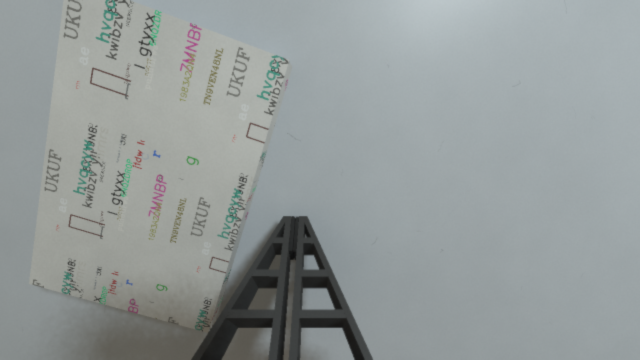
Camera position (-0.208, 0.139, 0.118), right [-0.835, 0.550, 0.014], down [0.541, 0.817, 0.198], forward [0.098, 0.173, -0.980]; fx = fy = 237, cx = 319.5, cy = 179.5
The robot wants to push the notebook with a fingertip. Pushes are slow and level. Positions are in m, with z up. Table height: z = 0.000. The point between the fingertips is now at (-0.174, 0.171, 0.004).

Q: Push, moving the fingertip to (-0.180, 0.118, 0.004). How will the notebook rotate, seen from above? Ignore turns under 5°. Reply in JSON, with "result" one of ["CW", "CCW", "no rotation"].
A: {"result": "CCW"}
